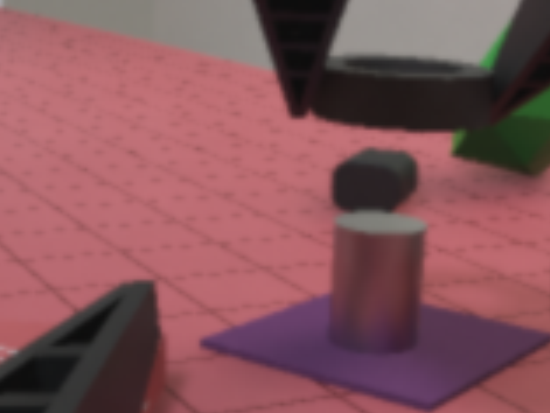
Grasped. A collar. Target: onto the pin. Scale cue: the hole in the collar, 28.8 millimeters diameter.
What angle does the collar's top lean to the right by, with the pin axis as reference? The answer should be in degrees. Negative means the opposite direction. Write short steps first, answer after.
Leading end at (400, 117)
10 mm back along its center line: (402, 74)
If it were straight, that would be at (402, 74)
The difference has a component of 0.3 px to the left
At about 4.3 px/mm, that's 0.3 / 4.3 = 0.1 mm
Its top leans asin(0.1 / 10) = 1° that way, so its leading end points to the right
Answer: -1
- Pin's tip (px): (380, 222)
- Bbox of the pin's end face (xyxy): [334, 212, 426, 233]
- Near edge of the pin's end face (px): (379, 233)
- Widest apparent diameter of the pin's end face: 93 px
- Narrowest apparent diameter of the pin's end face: 21 px
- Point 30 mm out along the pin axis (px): (388, 99)
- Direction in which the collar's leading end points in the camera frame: [-0.05, 0.96, 0.28]
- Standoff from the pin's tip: 26.5 mm
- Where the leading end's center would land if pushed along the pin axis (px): (392, 227)
